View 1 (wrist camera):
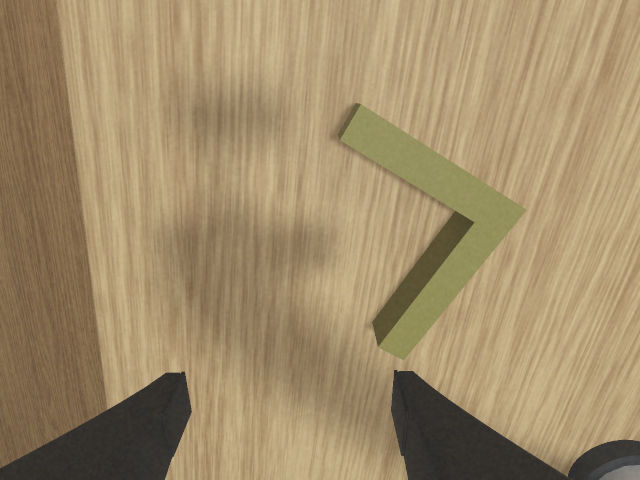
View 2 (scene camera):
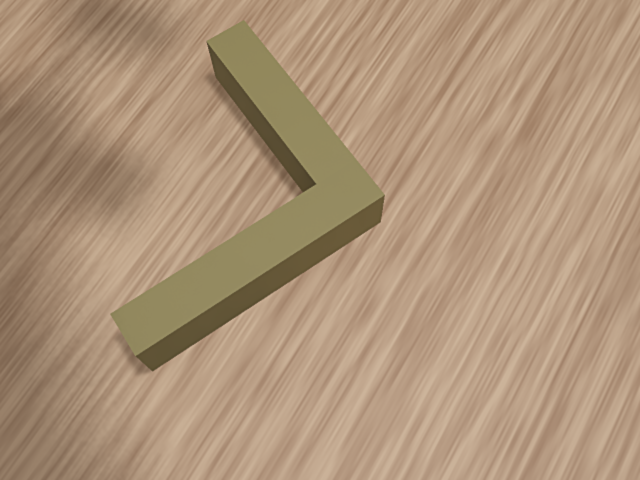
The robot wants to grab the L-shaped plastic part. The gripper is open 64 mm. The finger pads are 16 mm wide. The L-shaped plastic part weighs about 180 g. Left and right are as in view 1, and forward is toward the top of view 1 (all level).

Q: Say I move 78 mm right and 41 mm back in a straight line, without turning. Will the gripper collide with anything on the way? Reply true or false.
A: false
